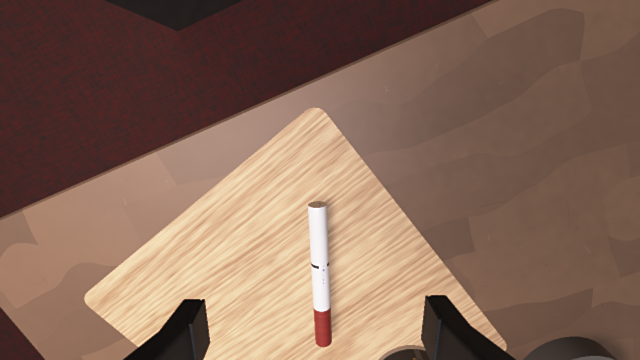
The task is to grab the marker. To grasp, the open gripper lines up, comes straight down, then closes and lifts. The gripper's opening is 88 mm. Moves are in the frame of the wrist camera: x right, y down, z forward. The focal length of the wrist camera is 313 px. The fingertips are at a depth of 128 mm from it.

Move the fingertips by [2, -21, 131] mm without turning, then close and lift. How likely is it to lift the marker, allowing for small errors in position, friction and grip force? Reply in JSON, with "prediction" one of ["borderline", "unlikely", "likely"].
{"prediction": "unlikely"}

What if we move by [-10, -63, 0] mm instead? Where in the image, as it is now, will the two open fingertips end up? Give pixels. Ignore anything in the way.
[182, 166] and [397, 164]

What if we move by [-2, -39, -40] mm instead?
[149, 247] and [462, 243]

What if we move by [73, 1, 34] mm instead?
[373, 293] and [541, 291]

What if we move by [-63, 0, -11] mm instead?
[25, 335] and [263, 330]

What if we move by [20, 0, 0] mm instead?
[257, 321] and [471, 317]

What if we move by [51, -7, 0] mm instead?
[332, 305] and [545, 301]

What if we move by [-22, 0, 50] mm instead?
[200, 281] and [354, 278]
